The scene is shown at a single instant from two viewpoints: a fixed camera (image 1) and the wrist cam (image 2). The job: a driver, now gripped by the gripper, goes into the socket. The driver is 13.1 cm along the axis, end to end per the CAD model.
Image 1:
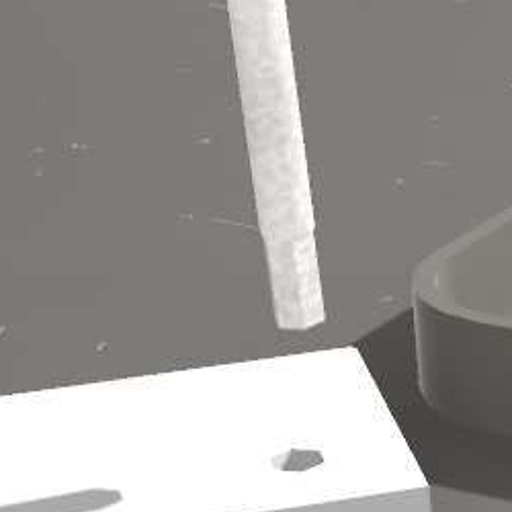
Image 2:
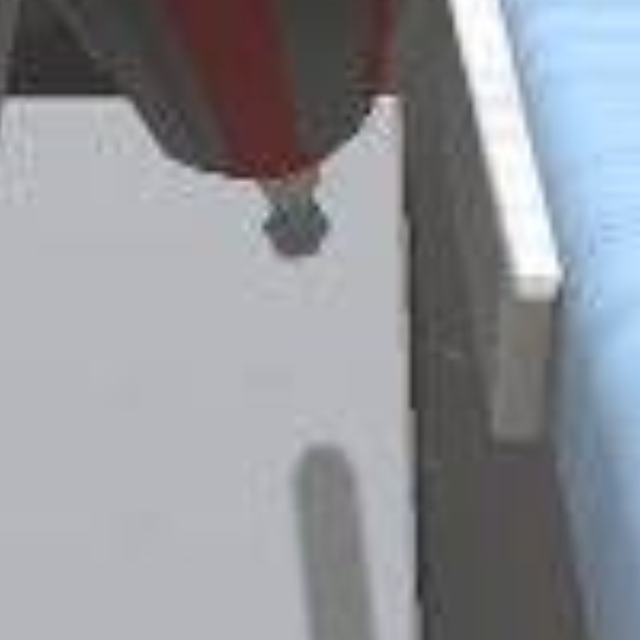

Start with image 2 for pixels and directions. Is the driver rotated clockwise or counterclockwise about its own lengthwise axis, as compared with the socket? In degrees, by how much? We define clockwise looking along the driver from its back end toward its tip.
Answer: 0°
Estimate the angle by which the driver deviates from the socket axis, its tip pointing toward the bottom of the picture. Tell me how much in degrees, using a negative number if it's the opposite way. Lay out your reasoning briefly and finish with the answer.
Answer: Tip at (289, 180)
50 mm back along its center line: (262, 76)
If it were straight, that would be at (259, 43)
The difference has a component of 33.2 px toward the bottom of the picture
At about 17.13 px/mm, that's 33.2 / 17.13 = 1.9 mm
Its back end leans asin(1.9 / 50) = 2° that way, so its tip points toward the top of the picture
Final answer: -2
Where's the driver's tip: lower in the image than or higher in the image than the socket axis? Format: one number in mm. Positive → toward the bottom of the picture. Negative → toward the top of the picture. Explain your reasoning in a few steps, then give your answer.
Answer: Tip at (289, 180), socket at (296, 227)
Gap along the axis ≈ 14.9 mm
Pushed straight in, it lands at (294, 207)
Its miss has a component of 19.7 px toward the top of the picture
Scale that way ≈ 11.6 px/mm
Offset = 19.7 / 11.6 = 1.7 mm
Final answer: -1.7
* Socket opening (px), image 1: (297, 460)
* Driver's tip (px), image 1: (300, 322)
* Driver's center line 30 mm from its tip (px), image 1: (260, 34)
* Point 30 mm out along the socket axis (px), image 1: (269, 182)
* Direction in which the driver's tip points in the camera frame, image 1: [0.05, 0.90, 0.43]
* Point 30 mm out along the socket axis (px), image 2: (283, 171)
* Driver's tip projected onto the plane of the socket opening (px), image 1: (313, 457)
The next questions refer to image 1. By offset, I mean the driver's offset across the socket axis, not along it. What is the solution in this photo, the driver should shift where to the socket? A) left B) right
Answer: A
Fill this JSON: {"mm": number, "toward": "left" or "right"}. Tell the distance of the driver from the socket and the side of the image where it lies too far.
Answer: {"mm": 1.7, "toward": "right"}
